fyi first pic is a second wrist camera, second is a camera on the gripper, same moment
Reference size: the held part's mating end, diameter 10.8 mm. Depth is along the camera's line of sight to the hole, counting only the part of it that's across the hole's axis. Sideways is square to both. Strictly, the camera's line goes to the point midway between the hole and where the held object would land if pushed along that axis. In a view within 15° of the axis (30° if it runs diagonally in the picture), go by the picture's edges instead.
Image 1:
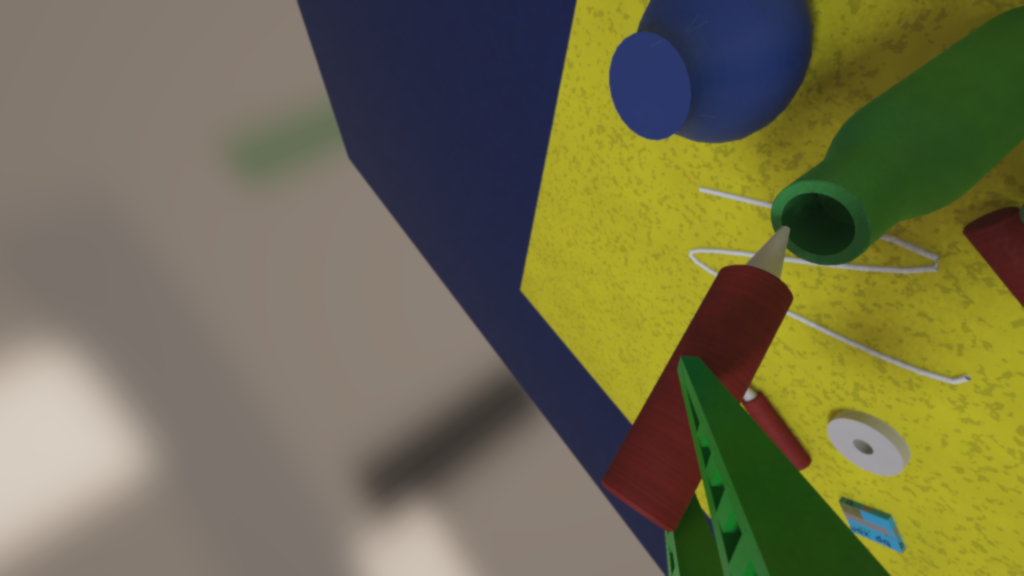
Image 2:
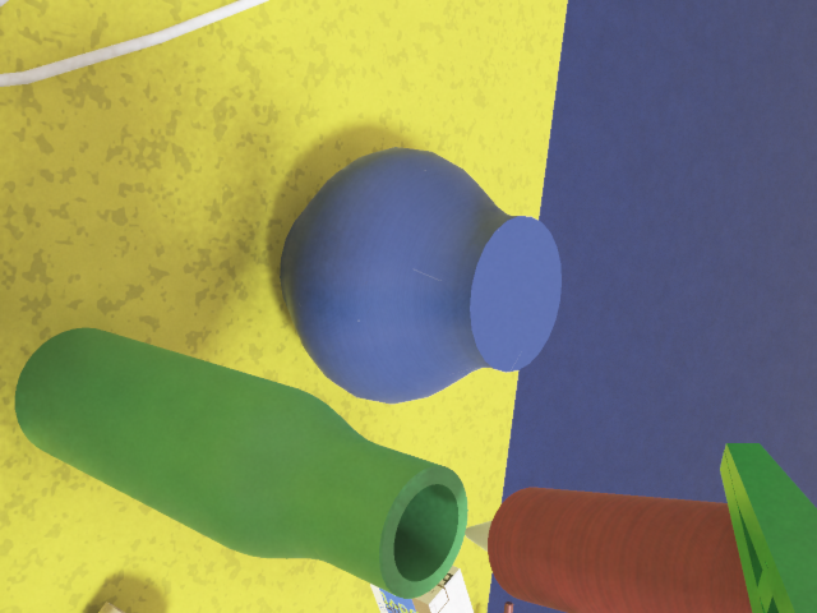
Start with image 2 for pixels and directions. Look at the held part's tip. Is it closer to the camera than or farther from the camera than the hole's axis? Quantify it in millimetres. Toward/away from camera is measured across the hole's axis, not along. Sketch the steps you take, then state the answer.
Image 2: tip at (469, 532), hole at (427, 532)
Image 1: tip at (785, 228), hole at (816, 224)
Let g be the gap along the axis, d the offset away from image 2's camera, and s the offset downward in image 2
s ≈ -2.9 mm
In image 2 it looks 7.4 mm out along the axis: 0.81 g + 0.59 d + 0.01 s = 7.4
In image 1 it looks -4.1 mm across the axis (down is positive): -0.95 d + 0.32 s = -4.1
Solving: g = 6.7 mm, d = 3.3 mm
Answer: farther, 3.3 mm
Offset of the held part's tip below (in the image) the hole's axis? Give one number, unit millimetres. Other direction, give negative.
-2.9
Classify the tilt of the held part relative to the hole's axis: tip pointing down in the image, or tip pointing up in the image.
down
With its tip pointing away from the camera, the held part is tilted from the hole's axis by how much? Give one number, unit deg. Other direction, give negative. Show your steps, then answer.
If it were straight, the held part would be seen about 57° from end-on
It's seen about 34° from end-on
Its tail end leans 57 - 34 = 23° closer to the camera, so its tip points farther from the camera
Answer: 23
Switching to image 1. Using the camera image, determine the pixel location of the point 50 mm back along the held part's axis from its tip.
(700, 387)
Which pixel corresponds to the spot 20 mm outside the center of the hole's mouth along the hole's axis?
(771, 260)
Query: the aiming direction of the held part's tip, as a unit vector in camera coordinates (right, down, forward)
[0.55, -0.81, 0.21]
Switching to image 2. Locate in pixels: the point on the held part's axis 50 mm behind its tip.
(669, 567)
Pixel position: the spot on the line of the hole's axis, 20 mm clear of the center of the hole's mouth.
(514, 567)
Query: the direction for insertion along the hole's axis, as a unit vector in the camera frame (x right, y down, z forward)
[-0.74, -0.13, 0.66]
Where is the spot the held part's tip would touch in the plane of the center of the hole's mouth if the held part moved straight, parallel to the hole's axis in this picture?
(442, 522)
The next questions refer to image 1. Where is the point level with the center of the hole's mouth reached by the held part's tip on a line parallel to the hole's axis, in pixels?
(800, 217)
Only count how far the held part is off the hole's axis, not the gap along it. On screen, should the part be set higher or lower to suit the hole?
lower
